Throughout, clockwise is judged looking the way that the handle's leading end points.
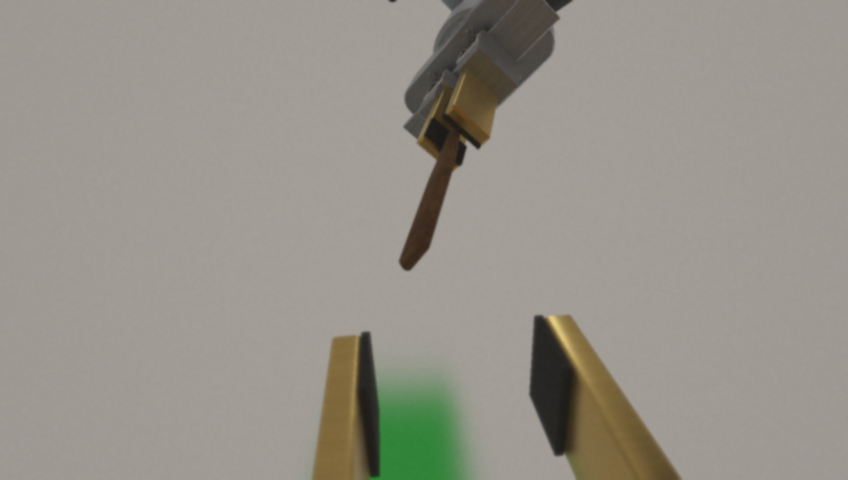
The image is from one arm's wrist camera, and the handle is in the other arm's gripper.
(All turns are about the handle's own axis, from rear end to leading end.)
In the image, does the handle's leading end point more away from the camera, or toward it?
Toward
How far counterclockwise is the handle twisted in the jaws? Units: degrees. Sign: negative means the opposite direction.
-9
